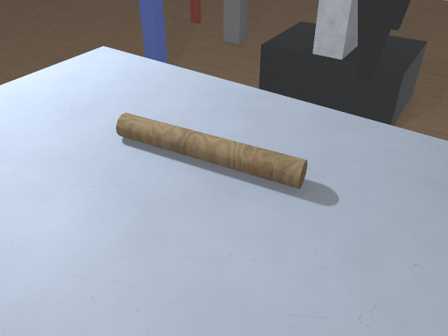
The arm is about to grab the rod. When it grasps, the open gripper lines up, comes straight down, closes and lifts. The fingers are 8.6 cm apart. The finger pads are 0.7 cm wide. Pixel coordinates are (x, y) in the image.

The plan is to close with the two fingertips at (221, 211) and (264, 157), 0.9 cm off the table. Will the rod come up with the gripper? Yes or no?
Yes
